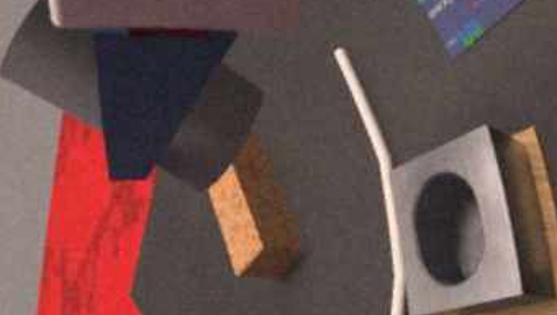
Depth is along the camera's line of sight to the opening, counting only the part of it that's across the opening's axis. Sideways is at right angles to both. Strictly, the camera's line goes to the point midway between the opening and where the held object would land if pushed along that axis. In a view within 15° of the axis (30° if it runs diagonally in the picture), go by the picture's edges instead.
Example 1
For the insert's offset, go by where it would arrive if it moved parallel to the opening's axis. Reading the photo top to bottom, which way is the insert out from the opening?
Toward the top
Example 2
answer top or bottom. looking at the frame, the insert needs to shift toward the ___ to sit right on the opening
bottom
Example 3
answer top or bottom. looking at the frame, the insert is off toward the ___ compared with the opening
top
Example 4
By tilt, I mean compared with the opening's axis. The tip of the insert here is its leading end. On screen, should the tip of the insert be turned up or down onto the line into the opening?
up
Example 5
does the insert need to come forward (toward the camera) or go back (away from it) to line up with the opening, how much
forward, 19.2 mm
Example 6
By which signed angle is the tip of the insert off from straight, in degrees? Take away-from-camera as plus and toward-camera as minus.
-13.3°
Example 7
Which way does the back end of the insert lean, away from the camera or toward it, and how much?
Away from the camera, 13.3 degrees.
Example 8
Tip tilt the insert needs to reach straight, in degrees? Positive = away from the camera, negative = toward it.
+13.3°
